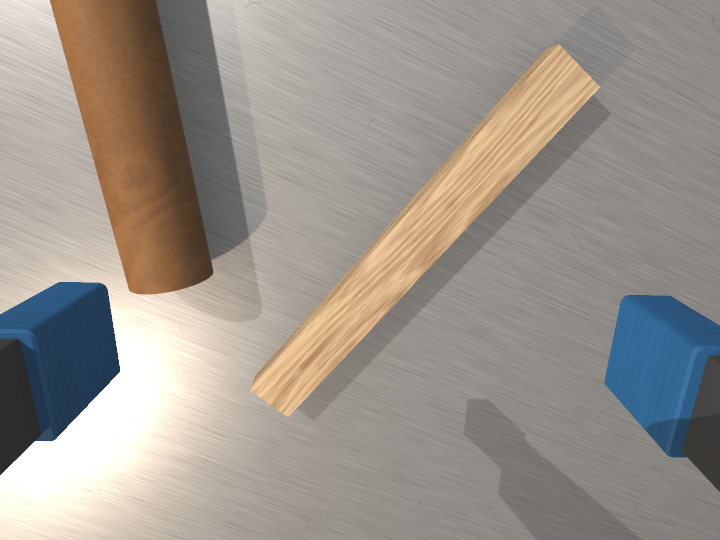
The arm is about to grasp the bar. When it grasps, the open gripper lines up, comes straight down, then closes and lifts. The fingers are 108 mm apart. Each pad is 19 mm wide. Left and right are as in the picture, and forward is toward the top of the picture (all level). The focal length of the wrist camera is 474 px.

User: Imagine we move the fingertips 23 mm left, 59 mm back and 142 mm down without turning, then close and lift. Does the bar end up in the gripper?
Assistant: Yes.
